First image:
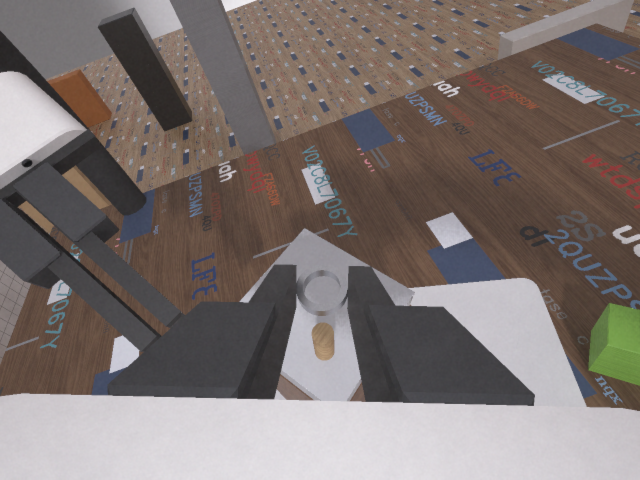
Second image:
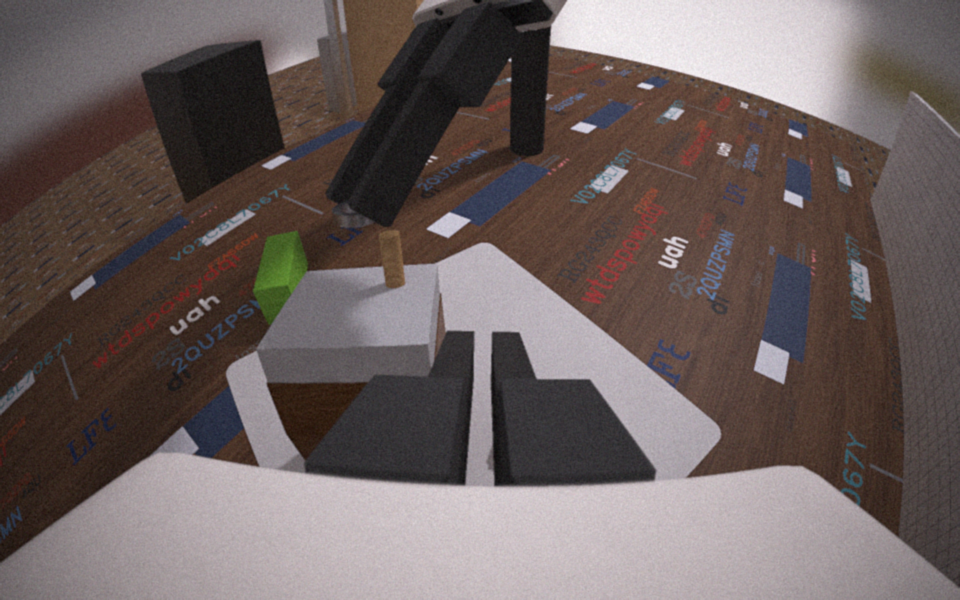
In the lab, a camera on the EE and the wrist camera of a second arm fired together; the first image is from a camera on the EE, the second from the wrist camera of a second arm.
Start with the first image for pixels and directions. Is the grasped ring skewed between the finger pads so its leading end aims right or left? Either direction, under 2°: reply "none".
right

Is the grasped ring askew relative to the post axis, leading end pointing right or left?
right

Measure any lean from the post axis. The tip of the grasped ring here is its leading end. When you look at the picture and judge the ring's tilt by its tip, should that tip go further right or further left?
The tip should go further left.

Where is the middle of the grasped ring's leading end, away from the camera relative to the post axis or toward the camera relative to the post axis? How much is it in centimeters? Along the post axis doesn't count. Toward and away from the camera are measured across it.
away, 1.5 cm

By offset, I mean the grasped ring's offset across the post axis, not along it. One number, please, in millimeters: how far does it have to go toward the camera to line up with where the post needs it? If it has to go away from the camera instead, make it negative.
+15 mm
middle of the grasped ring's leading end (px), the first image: (322, 292)
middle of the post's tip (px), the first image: (322, 333)
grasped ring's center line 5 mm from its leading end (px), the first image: (321, 287)
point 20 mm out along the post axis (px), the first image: (321, 317)
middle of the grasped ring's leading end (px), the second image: (357, 218)
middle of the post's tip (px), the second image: (389, 233)
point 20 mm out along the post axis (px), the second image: (384, 195)
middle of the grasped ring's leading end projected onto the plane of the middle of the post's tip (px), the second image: (361, 241)
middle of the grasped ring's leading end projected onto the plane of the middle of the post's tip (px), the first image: (323, 302)

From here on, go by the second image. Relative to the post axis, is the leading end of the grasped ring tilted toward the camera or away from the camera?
away

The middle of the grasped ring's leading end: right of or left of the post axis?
left

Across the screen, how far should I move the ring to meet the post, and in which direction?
14 mm to the right
